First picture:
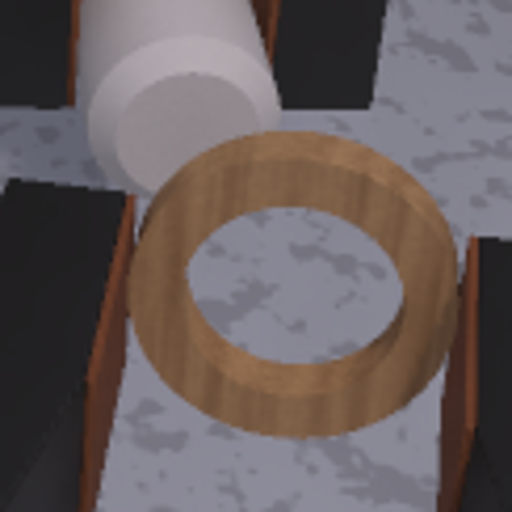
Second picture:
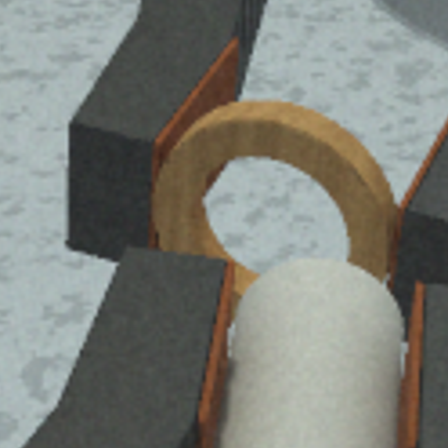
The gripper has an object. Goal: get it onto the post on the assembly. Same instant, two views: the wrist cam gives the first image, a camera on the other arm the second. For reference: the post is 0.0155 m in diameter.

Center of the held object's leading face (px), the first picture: (296, 273)
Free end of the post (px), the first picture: (187, 136)
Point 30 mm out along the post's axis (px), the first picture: (247, 374)
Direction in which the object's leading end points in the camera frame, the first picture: [0.06, -0.63, 0.77]
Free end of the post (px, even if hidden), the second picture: (320, 319)
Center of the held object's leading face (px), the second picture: (268, 233)
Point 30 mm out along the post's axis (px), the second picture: (339, 159)
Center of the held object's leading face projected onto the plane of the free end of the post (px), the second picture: (253, 324)
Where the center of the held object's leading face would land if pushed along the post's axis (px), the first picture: (261, 151)

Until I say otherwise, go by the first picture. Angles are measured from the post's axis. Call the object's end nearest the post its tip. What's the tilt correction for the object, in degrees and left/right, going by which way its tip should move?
12° left

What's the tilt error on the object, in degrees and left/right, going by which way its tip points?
12° right

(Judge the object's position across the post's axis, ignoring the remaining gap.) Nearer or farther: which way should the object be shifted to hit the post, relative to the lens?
Nearer

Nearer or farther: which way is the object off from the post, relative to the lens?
Farther

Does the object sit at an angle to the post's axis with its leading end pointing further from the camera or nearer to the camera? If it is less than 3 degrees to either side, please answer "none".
Further

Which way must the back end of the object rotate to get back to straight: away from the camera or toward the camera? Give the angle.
Away from the camera, 7°
